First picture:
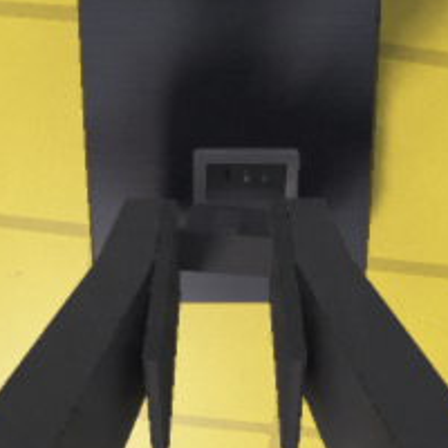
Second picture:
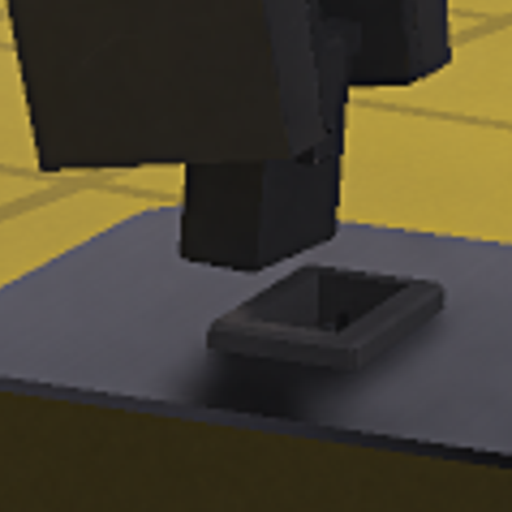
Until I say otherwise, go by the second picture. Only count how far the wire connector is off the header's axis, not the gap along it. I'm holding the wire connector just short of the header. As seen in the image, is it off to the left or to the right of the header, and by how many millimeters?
To the left, 5 mm
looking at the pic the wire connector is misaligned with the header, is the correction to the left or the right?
to the right
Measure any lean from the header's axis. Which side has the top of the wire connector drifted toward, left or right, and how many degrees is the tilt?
Right, 2°
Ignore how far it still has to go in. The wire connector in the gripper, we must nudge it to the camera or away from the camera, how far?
To the camera, 5 mm.
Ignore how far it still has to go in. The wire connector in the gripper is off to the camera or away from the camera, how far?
Away from the camera, 5 mm.
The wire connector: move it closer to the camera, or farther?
Closer
